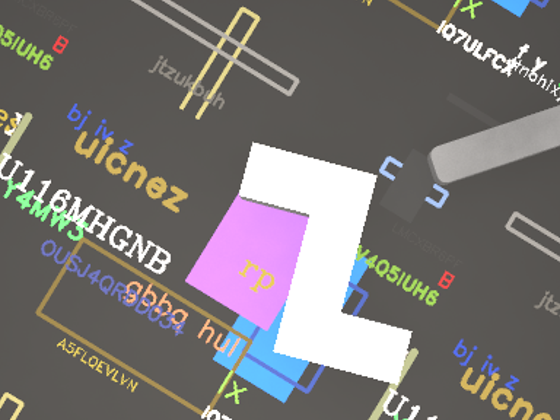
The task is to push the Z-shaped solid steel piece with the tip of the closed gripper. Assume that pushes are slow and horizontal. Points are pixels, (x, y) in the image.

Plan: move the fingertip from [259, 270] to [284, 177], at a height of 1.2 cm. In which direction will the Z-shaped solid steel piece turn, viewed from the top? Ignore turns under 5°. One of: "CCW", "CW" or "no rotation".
CW
